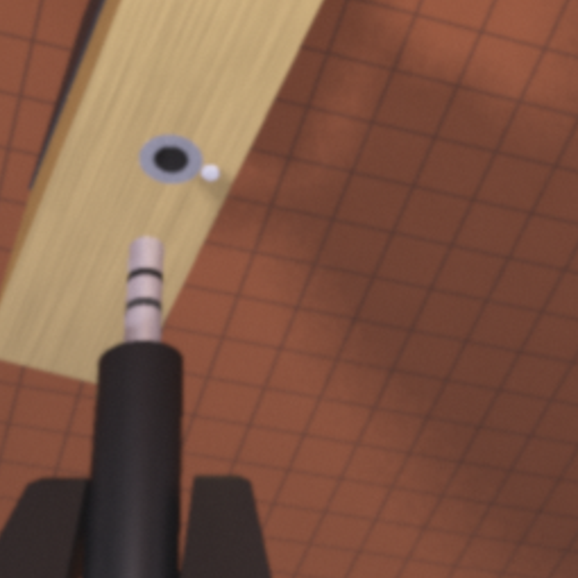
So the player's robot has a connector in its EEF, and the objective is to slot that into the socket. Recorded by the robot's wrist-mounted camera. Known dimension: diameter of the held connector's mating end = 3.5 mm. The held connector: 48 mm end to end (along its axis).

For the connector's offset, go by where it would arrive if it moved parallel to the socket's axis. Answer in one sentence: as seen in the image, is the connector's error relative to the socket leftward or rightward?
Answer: Its error is leftward.
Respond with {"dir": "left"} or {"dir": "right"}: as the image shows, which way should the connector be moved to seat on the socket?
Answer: {"dir": "right"}
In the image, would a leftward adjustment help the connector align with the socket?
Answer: No
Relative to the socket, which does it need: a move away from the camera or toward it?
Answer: away
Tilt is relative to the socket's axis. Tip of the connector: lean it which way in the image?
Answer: Right
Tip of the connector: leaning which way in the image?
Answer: Left
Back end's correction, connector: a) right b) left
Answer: b
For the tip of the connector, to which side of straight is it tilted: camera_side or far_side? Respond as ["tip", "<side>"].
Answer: ["tip", "camera_side"]
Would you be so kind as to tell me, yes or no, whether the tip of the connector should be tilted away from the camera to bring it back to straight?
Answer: Yes
